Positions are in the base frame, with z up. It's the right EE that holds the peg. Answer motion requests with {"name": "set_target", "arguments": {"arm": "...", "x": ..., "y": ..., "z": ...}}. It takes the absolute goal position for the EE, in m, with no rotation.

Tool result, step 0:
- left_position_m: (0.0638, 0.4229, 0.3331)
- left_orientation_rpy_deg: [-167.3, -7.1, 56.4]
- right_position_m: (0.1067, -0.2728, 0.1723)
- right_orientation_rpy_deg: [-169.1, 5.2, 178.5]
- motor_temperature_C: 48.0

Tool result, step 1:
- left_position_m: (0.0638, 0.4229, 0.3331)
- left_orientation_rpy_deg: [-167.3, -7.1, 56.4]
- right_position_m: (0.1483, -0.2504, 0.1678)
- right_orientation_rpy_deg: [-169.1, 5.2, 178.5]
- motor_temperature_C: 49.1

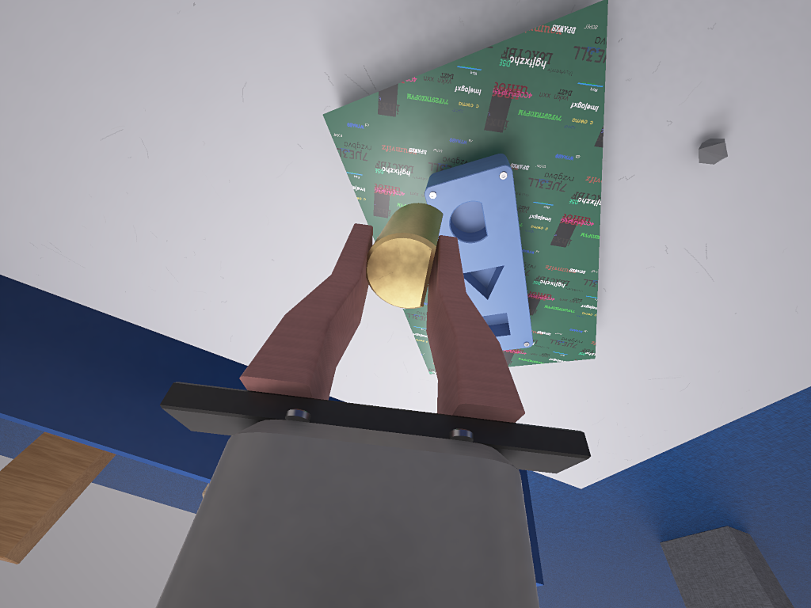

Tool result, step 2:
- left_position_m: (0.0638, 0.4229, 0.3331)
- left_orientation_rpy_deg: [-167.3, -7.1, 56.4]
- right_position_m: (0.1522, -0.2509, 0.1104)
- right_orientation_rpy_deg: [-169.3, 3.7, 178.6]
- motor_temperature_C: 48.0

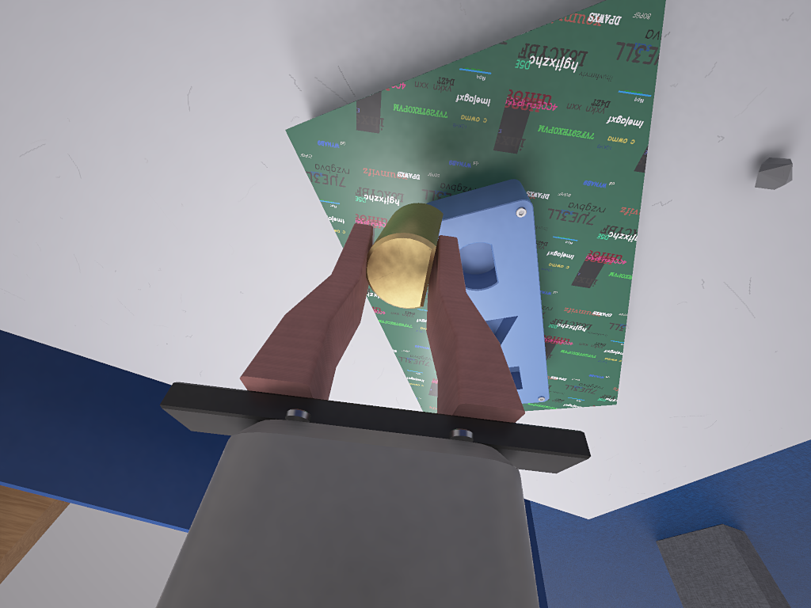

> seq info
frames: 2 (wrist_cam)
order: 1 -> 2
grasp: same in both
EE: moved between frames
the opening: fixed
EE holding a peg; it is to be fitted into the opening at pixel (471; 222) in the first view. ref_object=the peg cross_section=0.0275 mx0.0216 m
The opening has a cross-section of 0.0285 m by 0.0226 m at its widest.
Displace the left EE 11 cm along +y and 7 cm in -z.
{"name": "set_target", "arguments": {"arm": "left", "x": 0.0638, "y": 0.5329, "z": 0.2631}}
